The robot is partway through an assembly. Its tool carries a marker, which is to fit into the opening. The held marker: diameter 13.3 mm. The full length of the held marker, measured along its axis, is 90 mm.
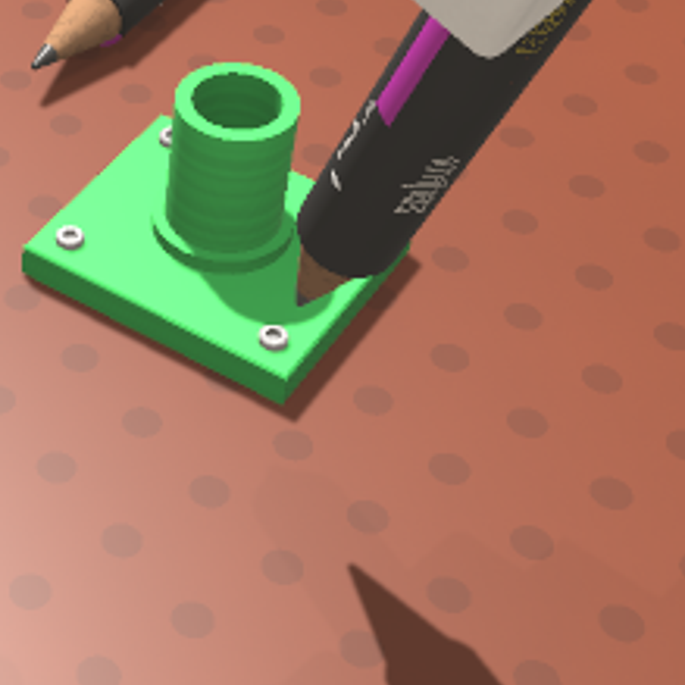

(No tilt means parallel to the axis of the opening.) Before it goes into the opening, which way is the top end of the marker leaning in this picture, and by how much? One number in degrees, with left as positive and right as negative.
-12°
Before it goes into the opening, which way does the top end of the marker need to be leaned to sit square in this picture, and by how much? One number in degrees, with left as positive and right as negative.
12°
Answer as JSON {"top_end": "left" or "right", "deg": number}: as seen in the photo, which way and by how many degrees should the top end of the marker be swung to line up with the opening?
{"top_end": "left", "deg": 12}
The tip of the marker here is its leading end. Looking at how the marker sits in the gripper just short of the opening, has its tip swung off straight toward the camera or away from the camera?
Its tip has swung 16° away from the camera.
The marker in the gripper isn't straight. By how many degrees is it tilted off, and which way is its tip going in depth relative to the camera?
16°, tip away from the camera
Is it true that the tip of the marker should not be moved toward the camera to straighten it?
No
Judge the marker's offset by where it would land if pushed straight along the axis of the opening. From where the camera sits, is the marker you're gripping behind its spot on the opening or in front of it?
In front
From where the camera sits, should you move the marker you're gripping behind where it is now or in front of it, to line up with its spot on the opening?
Behind
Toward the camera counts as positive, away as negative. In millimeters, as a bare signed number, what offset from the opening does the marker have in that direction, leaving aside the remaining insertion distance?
43
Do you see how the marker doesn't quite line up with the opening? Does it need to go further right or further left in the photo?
It needs to go further left.
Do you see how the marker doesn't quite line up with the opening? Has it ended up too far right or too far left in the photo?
It's ended up too far right.
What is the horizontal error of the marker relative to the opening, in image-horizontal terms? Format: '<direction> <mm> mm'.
right 13 mm
